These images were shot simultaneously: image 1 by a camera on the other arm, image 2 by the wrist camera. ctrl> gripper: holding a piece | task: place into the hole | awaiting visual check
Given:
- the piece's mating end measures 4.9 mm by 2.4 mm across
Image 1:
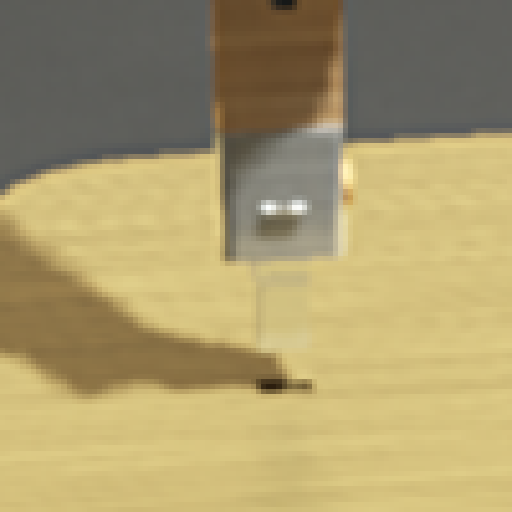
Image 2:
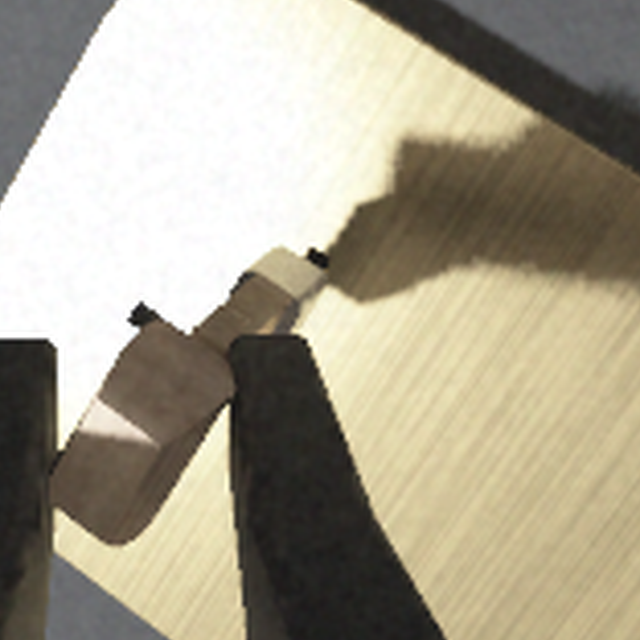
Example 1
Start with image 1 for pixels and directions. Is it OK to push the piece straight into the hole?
Yes. It's lined up and straight, so push it straight in.
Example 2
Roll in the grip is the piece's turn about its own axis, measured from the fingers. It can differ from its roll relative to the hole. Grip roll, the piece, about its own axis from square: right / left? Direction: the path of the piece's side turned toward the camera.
left
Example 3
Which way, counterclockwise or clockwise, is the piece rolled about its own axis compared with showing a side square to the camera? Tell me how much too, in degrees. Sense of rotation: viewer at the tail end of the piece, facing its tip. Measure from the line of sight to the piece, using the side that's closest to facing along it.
Hard to tell from this view: somewhere between 25° clockwise and 21° counterclockwise. I'd look again from closer, or from another side.
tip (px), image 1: (283,346)
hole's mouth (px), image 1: (284,385)
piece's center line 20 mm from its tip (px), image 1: (278,144)
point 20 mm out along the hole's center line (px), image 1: (279,187)
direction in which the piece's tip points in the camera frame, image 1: [0.05, 0.91, 0.41]
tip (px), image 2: (301,278)
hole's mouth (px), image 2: (310,271)
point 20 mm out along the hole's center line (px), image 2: (266,313)
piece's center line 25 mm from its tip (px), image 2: (241,336)
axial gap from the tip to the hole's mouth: 4 mm
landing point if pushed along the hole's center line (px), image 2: (309,270)
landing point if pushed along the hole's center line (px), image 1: (284,386)
